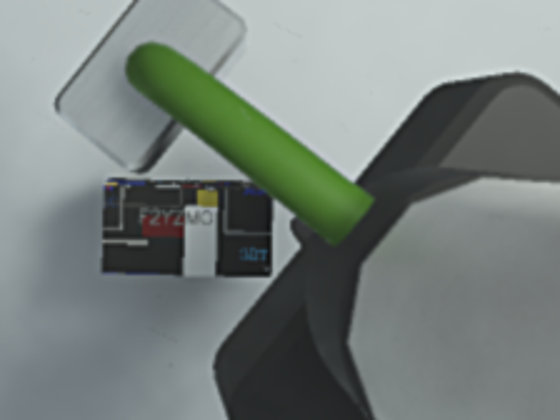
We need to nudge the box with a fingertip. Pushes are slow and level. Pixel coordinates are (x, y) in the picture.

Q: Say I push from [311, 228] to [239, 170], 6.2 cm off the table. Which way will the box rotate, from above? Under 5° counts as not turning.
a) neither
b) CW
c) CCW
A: c
